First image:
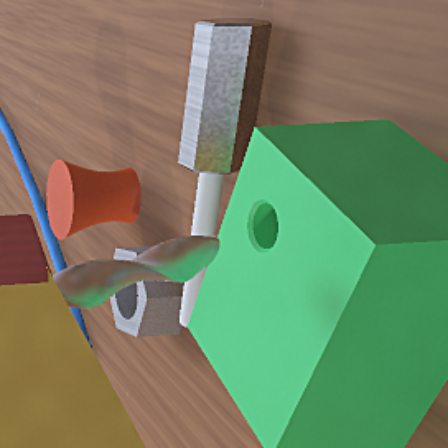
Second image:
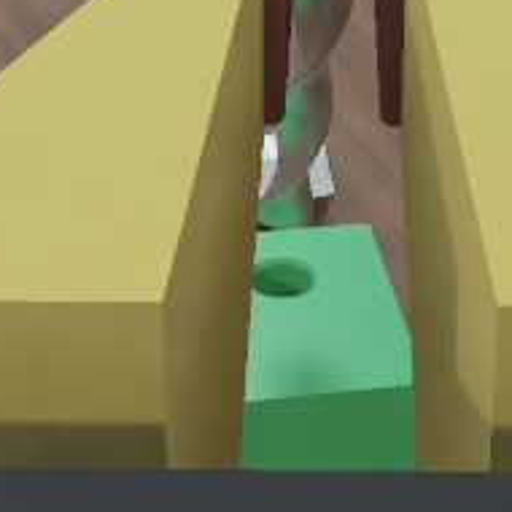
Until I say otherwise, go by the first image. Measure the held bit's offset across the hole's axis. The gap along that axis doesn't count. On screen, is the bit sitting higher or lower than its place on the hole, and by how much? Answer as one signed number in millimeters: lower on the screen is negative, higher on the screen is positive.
-3 mm

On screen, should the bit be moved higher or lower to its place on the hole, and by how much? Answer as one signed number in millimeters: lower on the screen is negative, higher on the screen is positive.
+3 mm

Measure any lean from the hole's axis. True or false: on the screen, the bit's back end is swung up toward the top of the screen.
False

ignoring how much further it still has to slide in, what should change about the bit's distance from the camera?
make it farther

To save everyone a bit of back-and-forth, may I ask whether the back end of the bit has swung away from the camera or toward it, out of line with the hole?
Toward

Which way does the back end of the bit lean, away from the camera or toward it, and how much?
Toward the camera, 18 degrees.

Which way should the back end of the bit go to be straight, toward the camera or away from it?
Away from the camera, by 18°.
